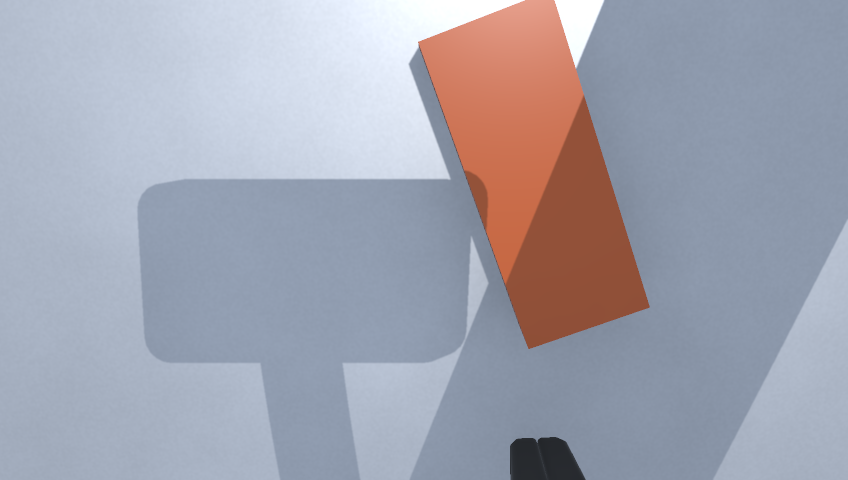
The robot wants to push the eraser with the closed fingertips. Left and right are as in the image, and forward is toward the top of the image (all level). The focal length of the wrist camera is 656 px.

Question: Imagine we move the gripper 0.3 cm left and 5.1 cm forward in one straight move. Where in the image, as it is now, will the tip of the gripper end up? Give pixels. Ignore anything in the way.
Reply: [530, 181]

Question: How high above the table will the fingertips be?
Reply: 0.5 cm

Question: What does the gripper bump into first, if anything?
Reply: The eraser

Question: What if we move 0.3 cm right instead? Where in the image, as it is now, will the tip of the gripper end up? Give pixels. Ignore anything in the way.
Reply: [551, 449]

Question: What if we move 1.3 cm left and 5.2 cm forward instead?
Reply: [473, 180]
